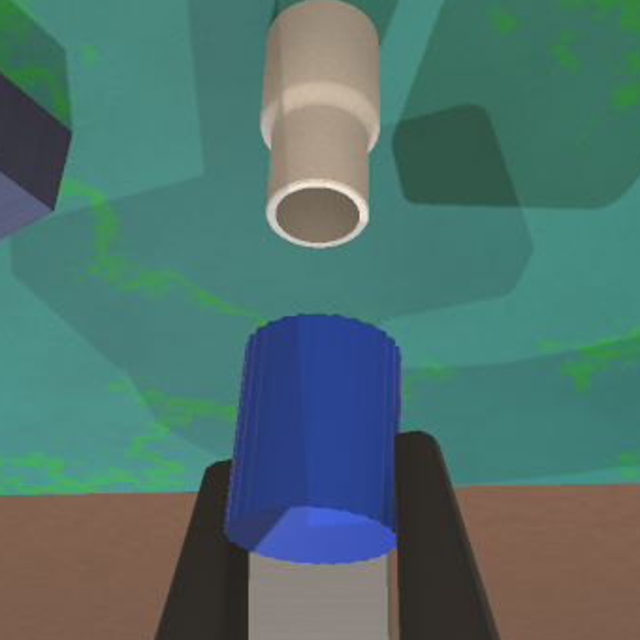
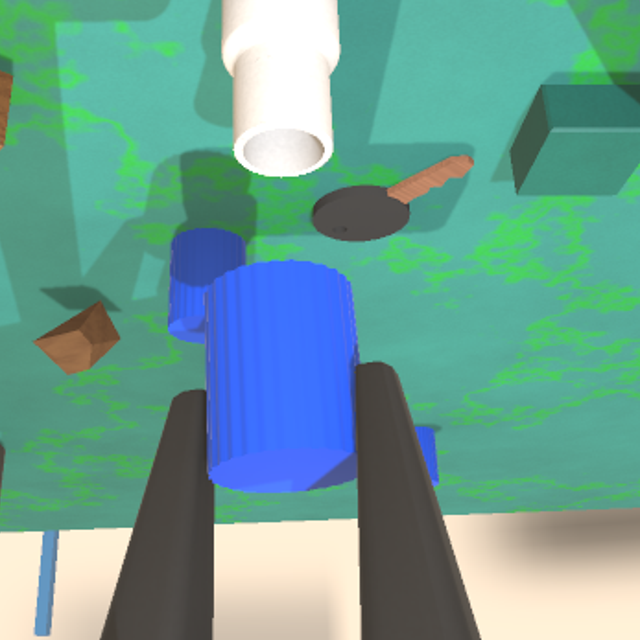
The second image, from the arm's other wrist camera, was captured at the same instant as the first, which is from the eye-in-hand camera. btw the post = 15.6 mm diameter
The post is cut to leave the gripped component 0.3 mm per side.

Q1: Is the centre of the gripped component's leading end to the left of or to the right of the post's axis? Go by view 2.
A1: left
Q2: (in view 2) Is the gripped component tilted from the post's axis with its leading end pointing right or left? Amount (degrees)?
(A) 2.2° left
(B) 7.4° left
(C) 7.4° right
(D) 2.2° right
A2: A
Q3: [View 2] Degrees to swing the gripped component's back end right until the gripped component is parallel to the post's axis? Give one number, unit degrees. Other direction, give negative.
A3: -2.2
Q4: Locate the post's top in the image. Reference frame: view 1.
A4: [317, 216]
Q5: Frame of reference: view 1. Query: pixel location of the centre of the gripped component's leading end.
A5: [323, 355]
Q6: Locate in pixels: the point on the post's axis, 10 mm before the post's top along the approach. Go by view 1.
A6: [316, 268]
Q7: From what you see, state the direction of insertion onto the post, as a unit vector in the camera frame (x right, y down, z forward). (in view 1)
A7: [0.02, -0.83, 0.55]
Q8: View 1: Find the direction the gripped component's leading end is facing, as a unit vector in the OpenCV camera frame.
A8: [0.06, -0.86, 0.51]
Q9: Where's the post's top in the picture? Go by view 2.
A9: [283, 151]
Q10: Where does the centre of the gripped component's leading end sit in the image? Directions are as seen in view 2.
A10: [278, 295]
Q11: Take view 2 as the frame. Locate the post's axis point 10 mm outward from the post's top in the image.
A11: [285, 207]
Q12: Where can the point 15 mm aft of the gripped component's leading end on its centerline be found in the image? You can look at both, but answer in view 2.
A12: [284, 393]
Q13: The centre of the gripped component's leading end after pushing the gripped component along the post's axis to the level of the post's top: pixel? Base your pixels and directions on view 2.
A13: [275, 150]
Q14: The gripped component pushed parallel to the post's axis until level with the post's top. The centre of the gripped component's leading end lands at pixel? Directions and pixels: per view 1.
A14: [326, 217]
